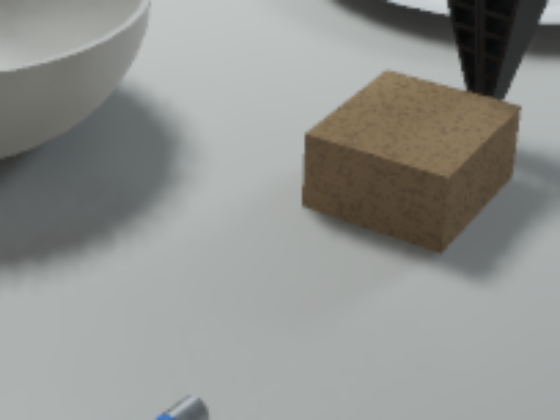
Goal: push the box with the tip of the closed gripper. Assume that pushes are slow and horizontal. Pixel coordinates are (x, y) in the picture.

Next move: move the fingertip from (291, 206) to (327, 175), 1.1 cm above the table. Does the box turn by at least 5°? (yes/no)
yes
